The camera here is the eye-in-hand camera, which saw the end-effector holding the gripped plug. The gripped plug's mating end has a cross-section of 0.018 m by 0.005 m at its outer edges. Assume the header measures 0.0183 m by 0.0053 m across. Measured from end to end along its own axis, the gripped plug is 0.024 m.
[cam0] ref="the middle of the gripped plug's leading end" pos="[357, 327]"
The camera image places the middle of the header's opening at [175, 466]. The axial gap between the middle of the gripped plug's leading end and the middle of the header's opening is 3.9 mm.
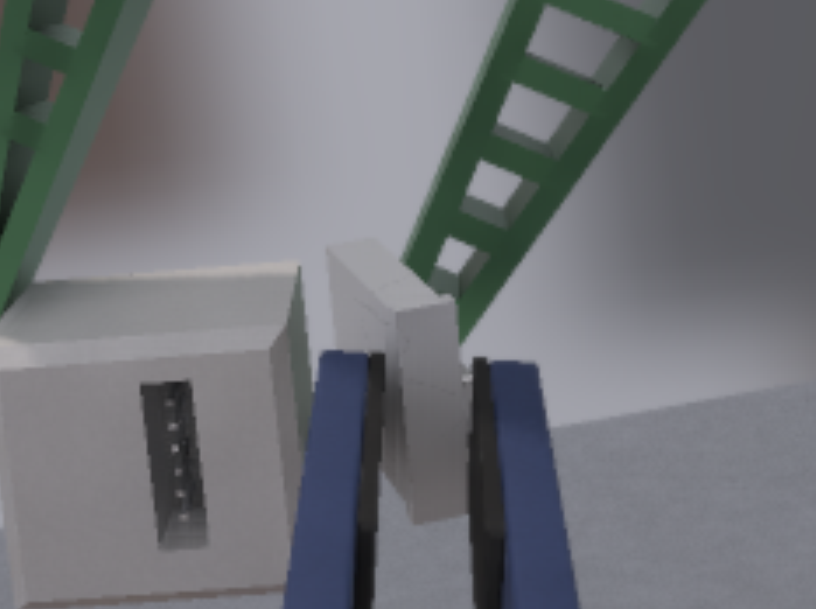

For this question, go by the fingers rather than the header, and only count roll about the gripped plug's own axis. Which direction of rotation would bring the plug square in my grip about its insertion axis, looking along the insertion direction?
Clockwise

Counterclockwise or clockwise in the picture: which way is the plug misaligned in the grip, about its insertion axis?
counterclockwise

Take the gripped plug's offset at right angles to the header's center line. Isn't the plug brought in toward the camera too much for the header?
Yes

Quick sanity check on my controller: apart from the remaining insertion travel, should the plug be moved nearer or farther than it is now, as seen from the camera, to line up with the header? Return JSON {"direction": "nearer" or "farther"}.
{"direction": "farther"}

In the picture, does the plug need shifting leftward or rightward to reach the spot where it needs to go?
It needs shifting leftward.

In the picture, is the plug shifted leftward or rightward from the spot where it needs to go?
It's shifted rightward.

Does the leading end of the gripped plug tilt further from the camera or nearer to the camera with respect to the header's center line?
further

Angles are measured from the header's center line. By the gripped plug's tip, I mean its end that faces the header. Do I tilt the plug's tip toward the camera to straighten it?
Yes.

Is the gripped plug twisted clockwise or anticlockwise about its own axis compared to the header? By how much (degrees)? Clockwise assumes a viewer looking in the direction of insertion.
0.4° clockwise

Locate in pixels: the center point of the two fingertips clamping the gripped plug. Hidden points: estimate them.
[426, 410]

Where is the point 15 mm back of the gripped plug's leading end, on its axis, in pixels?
[402, 377]

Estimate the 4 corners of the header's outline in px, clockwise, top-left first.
[139, 384], [191, 380], [210, 547], [159, 551]

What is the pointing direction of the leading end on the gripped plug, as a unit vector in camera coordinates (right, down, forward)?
[-0.27, -0.12, 0.96]

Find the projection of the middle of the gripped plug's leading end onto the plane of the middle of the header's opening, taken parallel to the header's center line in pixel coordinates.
[358, 314]

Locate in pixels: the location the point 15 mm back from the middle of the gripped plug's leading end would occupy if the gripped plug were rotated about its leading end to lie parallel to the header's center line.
[351, 384]
